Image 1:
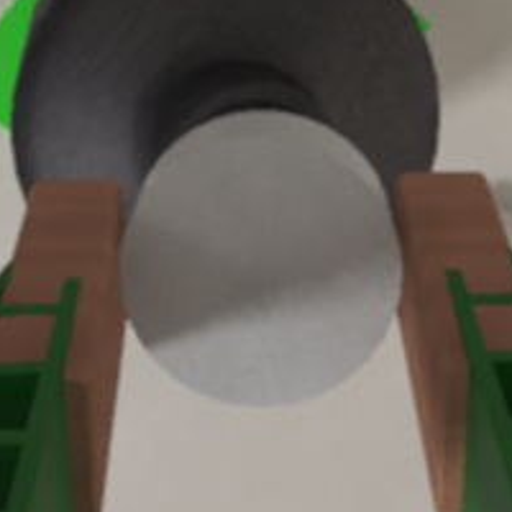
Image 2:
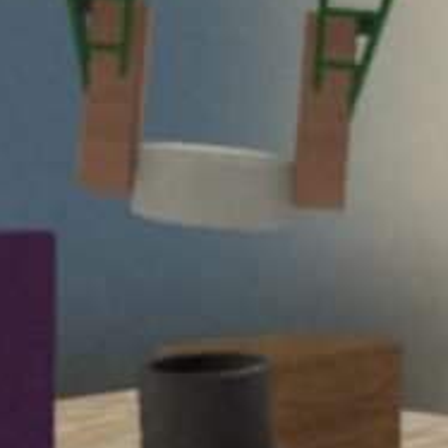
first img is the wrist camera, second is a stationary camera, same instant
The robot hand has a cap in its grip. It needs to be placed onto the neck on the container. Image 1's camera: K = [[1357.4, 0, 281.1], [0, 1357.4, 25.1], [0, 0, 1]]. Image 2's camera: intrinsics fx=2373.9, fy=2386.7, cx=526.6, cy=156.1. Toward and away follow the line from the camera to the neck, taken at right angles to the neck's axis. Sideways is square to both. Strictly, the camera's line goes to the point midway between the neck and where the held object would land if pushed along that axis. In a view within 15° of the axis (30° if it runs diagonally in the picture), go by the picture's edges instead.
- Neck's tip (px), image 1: (254, 174)
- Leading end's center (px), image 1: (262, 237)
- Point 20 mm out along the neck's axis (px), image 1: (274, 213)
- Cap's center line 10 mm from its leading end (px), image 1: (261, 264)
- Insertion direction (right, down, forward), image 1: [-0.15, -0.15, 0.98]
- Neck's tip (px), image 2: (203, 363)
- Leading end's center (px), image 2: (210, 218)
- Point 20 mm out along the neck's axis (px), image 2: (198, 266)
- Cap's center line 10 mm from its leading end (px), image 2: (215, 169)
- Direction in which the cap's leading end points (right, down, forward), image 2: [-0.12, 0.99, 0.08]
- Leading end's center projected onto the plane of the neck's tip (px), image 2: (217, 362)
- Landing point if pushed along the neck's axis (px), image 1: (235, 176)
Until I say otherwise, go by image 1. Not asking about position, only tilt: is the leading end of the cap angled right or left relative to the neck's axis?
Right
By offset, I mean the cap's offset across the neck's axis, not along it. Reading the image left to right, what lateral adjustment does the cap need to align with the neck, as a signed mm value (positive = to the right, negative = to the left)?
+3 mm
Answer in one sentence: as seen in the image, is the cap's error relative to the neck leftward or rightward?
Its error is leftward.
